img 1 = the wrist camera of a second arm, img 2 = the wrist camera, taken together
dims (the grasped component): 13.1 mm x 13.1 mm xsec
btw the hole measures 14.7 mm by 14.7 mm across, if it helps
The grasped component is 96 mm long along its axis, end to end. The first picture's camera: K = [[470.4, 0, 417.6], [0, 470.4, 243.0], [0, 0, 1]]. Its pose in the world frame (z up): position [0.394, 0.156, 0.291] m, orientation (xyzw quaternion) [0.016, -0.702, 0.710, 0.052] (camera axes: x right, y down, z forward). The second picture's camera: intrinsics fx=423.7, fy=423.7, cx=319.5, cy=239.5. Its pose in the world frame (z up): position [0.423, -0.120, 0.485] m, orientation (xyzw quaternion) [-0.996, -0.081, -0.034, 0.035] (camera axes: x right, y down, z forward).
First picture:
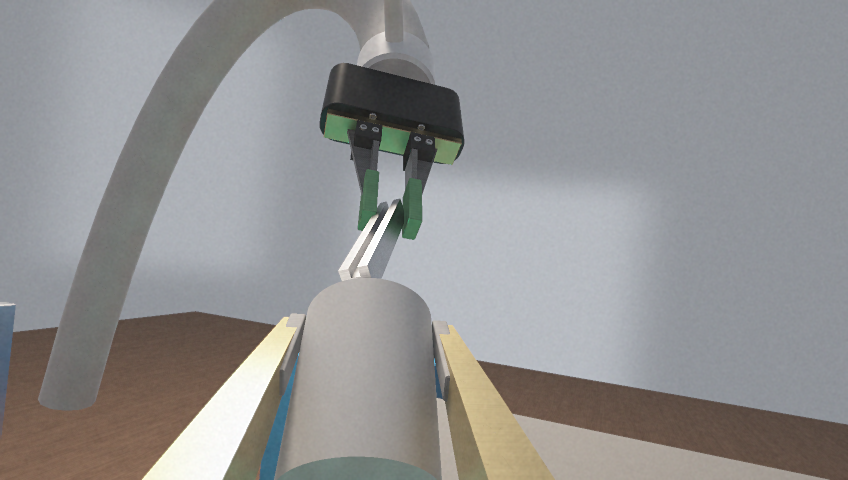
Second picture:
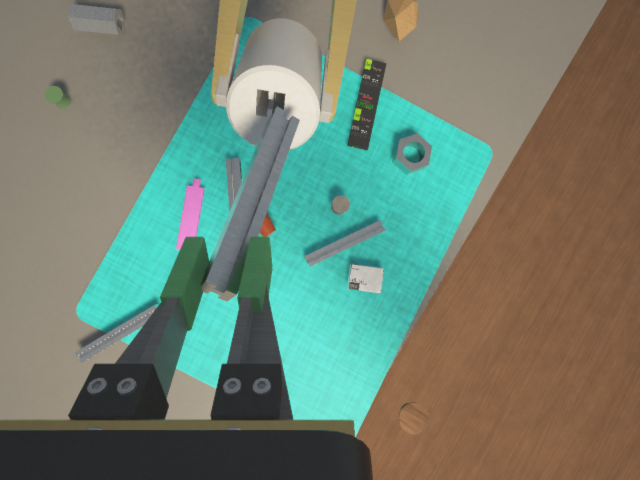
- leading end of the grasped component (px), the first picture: (357, 281)
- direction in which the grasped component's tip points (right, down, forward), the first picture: [-0.11, 0.38, -0.92]
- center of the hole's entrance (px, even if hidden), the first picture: (374, 310)
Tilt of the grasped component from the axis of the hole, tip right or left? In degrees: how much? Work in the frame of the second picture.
9° right
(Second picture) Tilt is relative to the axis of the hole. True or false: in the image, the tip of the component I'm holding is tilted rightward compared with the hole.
True
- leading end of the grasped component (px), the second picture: (283, 120)
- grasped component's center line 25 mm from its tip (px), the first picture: (369, 257)
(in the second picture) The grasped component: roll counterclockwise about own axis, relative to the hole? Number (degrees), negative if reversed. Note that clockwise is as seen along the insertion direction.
-22
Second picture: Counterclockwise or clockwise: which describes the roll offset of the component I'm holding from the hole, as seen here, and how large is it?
Clockwise, 22°.
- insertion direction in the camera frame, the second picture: [0.02, -0.71, 0.70]
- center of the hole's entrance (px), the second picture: (270, 104)
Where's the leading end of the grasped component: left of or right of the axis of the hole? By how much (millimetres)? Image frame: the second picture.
8.1 mm right
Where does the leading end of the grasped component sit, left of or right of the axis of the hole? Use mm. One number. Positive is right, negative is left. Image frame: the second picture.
8.1
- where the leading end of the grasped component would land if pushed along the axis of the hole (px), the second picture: (285, 105)
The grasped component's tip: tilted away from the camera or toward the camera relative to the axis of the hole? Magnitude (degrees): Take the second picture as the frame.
18° toward
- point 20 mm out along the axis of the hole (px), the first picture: (376, 276)
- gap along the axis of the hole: 15.2 mm
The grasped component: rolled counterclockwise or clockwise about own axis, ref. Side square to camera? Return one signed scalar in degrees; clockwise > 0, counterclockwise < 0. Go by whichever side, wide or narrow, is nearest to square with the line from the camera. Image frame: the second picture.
10
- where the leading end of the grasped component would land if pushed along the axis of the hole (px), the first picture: (354, 308)
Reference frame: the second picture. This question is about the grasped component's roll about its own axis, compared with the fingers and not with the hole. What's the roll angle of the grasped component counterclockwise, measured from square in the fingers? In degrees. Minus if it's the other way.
-29
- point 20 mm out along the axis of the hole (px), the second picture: (266, 124)
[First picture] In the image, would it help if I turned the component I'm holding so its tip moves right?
Yes
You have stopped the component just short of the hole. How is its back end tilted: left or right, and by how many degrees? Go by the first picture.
Right, 10°
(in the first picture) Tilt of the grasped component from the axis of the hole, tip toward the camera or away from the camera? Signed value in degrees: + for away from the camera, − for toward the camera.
-17
